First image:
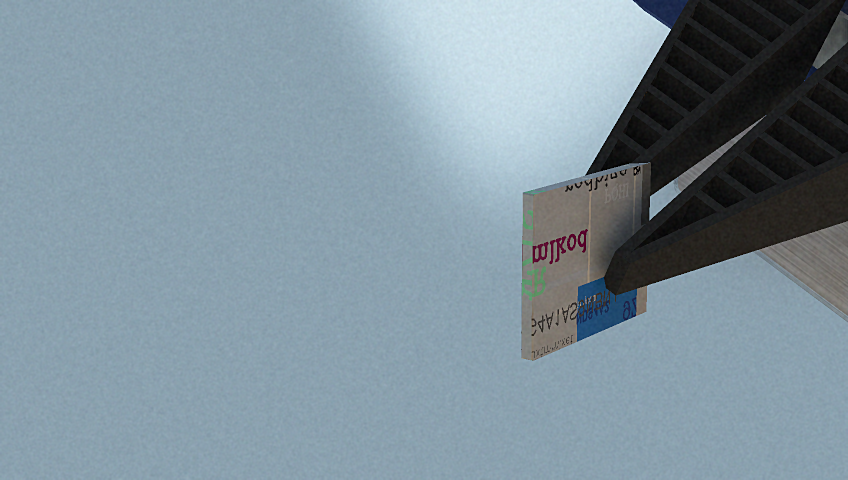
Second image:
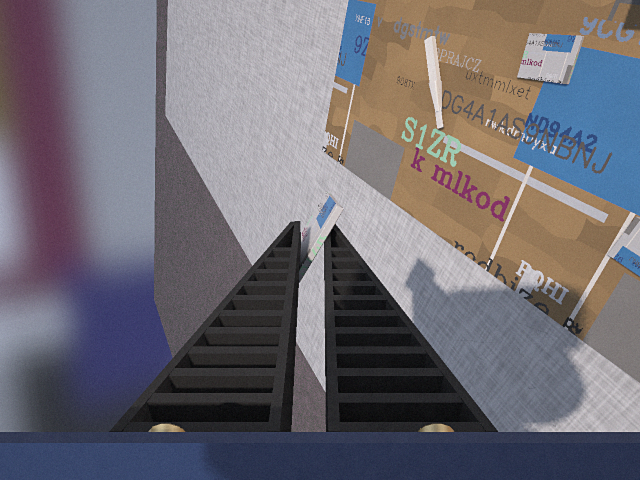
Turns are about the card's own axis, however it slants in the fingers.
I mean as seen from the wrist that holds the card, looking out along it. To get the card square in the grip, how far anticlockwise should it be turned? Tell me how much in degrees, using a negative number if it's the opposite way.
31
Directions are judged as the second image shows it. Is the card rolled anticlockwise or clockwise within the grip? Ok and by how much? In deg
Clockwise, 31°
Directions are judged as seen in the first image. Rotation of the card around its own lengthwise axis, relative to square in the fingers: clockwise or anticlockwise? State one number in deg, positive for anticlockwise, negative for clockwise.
31
